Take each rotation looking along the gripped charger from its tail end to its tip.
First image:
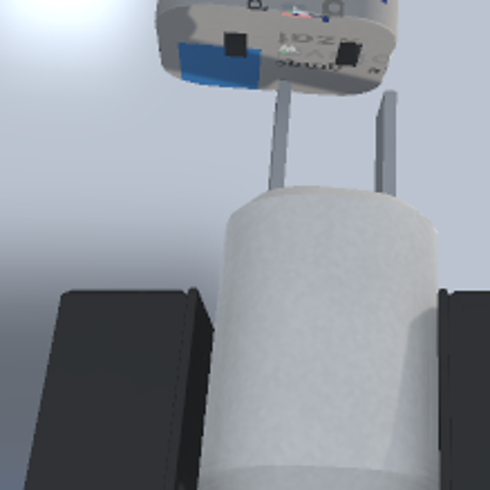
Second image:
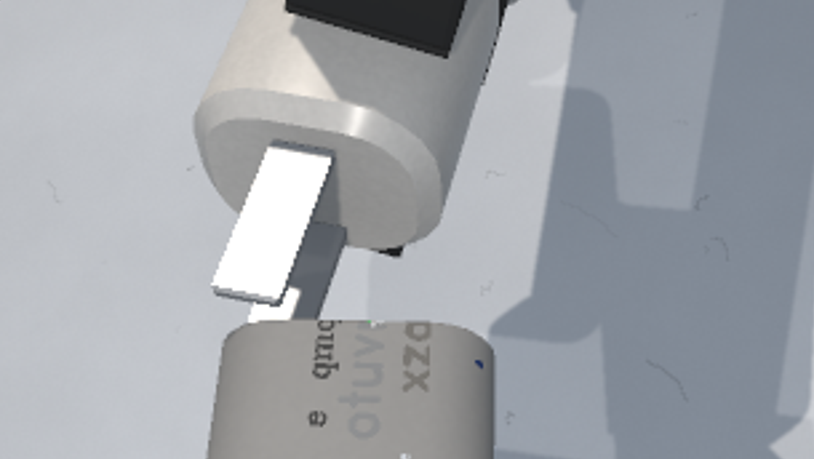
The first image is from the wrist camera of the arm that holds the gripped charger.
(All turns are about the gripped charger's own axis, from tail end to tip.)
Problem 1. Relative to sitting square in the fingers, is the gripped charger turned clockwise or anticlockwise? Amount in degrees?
clockwise, 11 degrees
